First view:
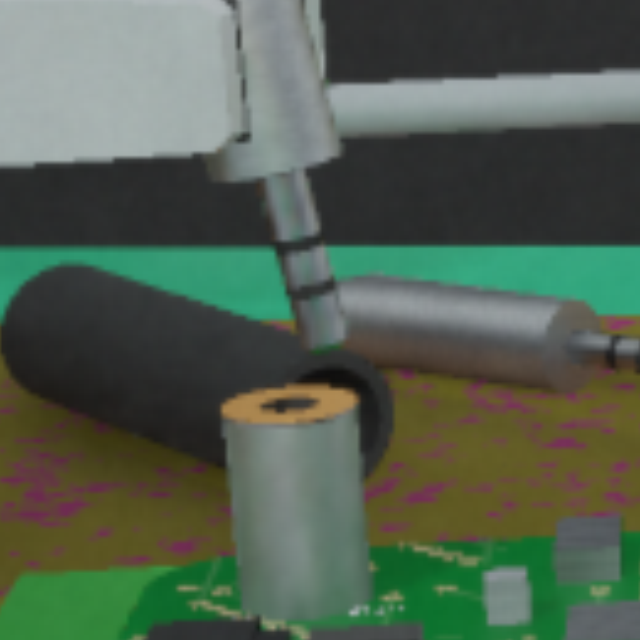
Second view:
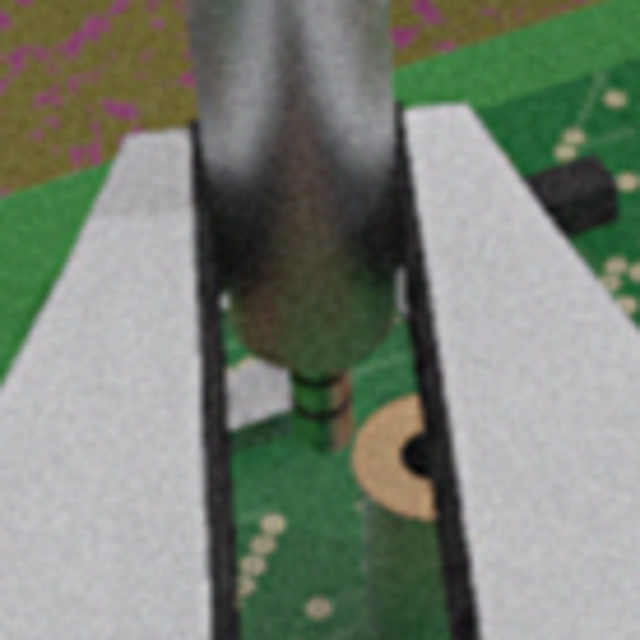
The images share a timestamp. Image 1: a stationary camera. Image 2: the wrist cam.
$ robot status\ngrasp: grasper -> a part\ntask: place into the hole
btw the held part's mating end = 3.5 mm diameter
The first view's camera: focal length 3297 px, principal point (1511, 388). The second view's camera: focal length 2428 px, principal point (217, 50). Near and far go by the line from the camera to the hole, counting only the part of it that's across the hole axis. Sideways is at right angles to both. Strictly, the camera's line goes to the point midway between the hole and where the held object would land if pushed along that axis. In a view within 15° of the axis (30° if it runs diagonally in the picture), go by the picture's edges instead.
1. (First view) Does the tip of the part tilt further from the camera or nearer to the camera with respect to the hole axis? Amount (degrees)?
5° nearer
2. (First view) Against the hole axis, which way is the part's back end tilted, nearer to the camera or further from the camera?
further
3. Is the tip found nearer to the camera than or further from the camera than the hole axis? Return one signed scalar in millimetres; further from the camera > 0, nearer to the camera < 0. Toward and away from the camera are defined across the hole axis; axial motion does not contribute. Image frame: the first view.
6
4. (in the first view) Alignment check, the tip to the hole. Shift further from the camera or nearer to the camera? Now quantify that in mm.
6 mm nearer
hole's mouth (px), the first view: (289, 405)
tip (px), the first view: (327, 348)
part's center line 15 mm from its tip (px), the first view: (273, 152)
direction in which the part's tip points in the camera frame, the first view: [0.17, 0.95, 0.25]
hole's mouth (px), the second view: (433, 455)
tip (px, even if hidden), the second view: (324, 432)
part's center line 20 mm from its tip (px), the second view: (307, 236)
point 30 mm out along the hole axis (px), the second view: (413, 67)
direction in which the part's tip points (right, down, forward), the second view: [0.08, 0.63, 0.77]
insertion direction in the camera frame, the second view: [0.09, 0.77, 0.64]
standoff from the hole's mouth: 3 mm
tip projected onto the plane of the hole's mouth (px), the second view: (327, 461)
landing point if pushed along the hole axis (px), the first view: (330, 382)
